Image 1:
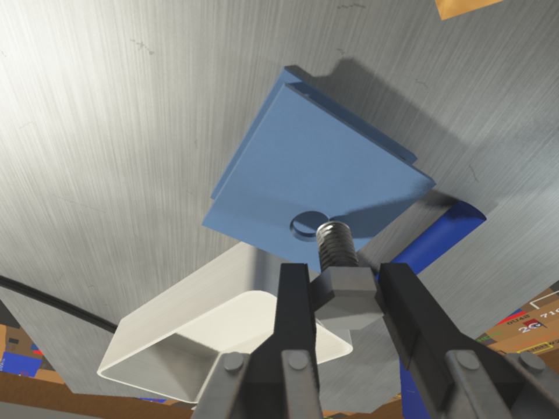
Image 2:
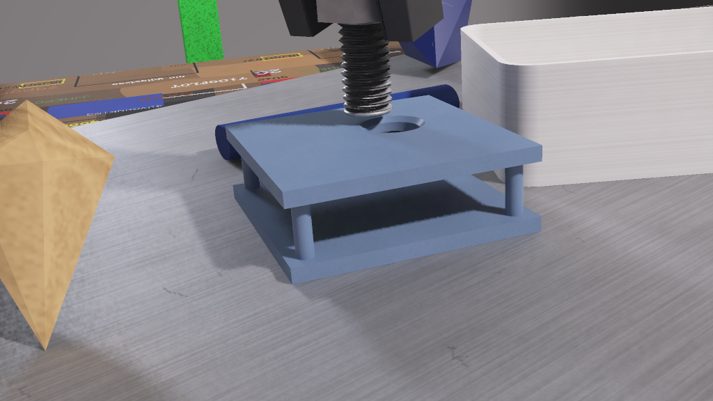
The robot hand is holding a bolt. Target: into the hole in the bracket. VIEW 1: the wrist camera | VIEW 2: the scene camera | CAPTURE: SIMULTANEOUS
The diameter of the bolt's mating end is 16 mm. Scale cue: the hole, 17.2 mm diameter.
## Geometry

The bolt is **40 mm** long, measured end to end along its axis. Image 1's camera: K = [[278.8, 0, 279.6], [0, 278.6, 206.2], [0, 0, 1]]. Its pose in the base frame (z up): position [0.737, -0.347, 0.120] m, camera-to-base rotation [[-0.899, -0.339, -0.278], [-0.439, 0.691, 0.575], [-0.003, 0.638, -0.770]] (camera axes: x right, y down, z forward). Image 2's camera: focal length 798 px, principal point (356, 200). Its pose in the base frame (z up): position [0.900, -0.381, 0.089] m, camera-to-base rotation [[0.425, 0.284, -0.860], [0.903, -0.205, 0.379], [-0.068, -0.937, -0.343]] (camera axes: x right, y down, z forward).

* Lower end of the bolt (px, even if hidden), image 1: (332, 232)
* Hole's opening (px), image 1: (311, 227)
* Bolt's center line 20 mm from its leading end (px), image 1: (339, 267)
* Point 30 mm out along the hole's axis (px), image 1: (318, 281)
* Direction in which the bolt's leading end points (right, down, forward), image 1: [0.01, -0.64, 0.77]
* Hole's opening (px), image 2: (392, 123)
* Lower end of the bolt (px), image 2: (368, 111)
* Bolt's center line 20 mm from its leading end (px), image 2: (364, 48)
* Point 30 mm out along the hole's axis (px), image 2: (386, 26)
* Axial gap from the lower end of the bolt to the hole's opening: 2.9 mm
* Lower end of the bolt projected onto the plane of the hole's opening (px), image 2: (368, 120)
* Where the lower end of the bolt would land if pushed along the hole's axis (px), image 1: (332, 227)
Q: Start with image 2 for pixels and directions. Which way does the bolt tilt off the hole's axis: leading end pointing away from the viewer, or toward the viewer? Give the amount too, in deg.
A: 0.0 degrees
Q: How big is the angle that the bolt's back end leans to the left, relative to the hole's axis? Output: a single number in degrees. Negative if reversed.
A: -0.5
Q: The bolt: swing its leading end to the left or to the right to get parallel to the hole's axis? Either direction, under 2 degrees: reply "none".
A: none
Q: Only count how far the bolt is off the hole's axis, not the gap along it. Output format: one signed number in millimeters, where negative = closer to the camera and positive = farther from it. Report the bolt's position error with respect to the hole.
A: 6.3
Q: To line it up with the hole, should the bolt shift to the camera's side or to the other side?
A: the camera's side
